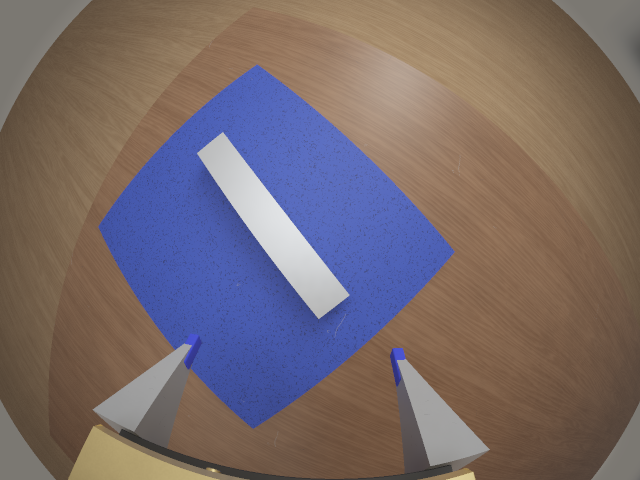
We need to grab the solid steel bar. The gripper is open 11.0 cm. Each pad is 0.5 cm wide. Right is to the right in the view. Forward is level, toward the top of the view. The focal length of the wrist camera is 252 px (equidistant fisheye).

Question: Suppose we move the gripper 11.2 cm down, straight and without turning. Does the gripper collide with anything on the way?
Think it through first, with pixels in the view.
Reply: Path of the gripper's tip: (292, 350) to (305, 310)
Height above the table: 10.8 cm to -0.4 cm
After 10.6 cm, a finger hits the table at (249, 309).
Answer: Yes
